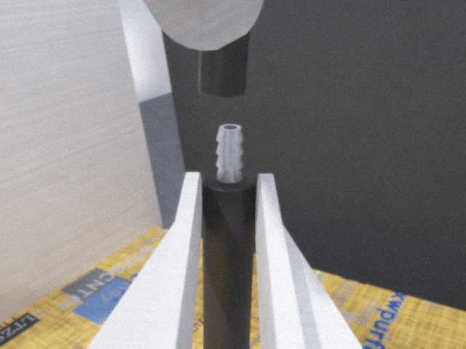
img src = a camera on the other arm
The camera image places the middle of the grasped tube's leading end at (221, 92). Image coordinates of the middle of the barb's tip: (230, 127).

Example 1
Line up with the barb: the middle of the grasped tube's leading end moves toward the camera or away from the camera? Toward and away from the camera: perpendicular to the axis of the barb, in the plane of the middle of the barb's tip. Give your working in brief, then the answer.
Leading end at (221, 92), barb at (230, 127)
Gap along the axis ≈ 9.4 mm
Pushed straight on, it lands at (221, 137)
Its miss has a component of 9.9 px toward the camera
Scale that way ≈ 1.4 px/mm
Offset = 9.9 / 1.4 = 7.1 mm
Answer: away

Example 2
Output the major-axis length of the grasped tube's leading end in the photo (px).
47 px

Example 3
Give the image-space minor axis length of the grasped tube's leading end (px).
10 px

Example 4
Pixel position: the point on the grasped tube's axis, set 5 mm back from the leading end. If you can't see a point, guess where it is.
(223, 67)

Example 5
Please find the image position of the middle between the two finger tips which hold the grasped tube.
(227, 37)

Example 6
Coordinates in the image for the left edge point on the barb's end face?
(219, 127)

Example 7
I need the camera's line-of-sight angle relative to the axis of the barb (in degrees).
73°

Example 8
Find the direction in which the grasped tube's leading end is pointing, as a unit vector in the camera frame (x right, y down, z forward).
[-0.07, 0.92, 0.39]
